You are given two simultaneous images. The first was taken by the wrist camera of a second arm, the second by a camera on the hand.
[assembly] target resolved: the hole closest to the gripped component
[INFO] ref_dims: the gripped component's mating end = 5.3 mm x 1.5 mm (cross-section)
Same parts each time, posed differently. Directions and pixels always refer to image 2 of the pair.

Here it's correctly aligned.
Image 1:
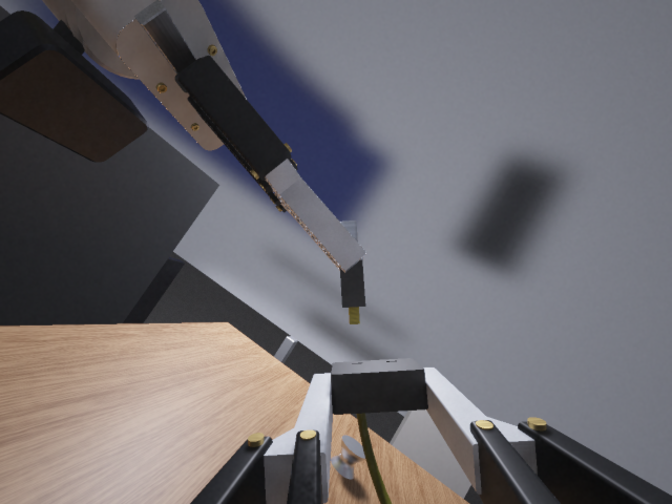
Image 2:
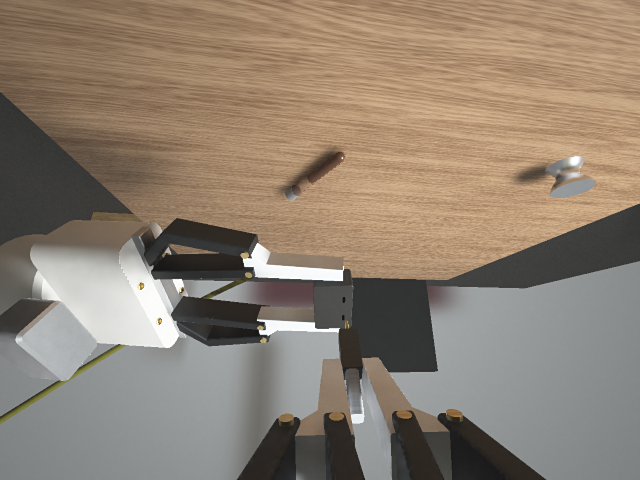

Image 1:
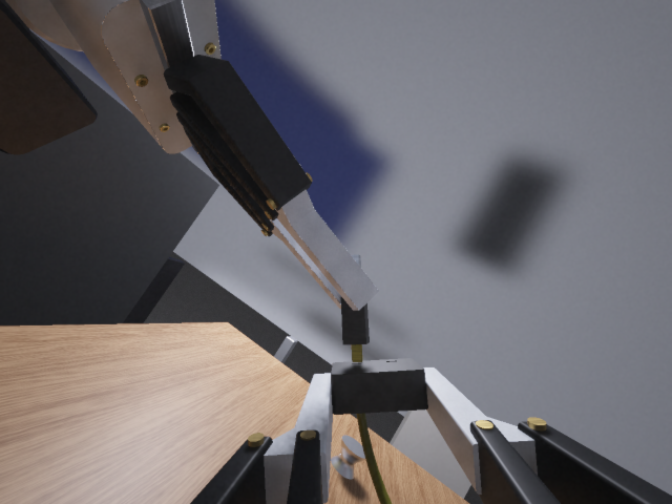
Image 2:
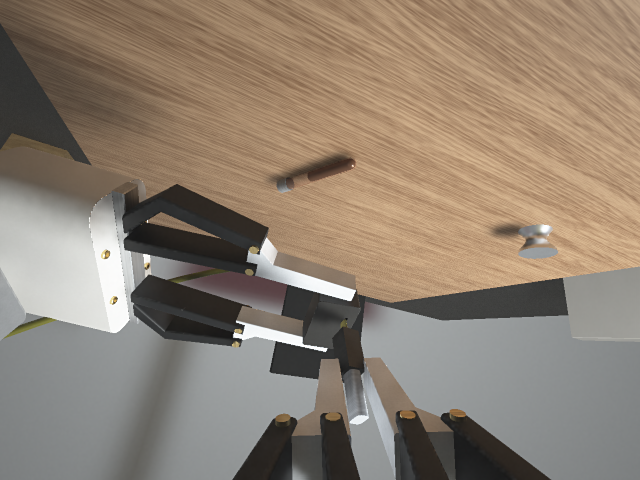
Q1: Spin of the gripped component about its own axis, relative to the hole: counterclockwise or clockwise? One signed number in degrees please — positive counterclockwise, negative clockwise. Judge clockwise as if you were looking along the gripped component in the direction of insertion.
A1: -13
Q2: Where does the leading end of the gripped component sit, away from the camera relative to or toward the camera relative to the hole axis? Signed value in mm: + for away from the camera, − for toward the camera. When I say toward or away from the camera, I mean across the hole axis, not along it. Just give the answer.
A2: 0

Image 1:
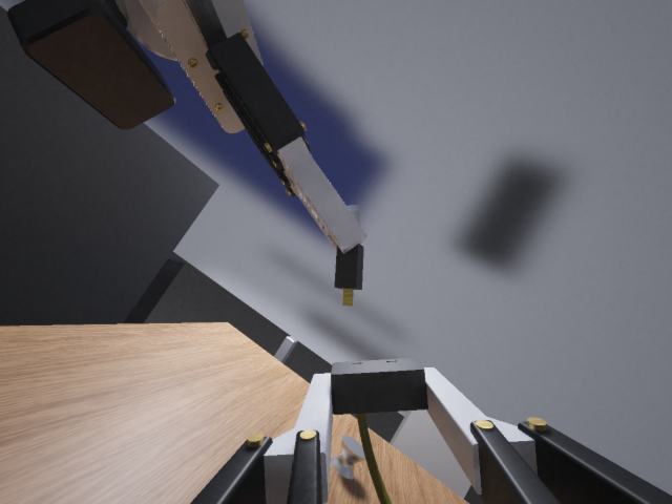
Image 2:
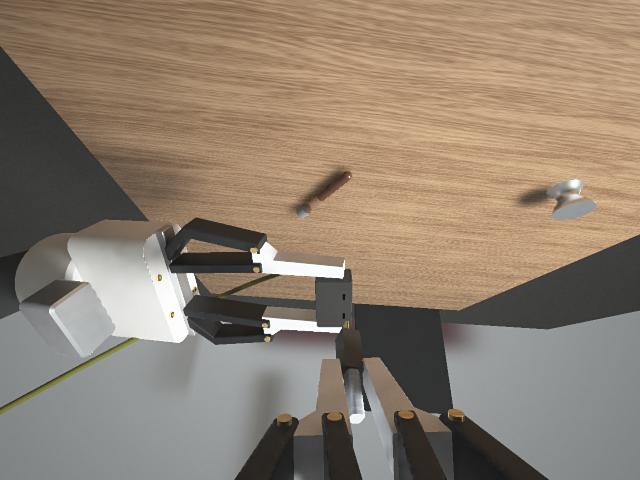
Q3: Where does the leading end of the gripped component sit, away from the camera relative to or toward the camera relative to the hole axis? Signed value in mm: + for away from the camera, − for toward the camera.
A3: -3
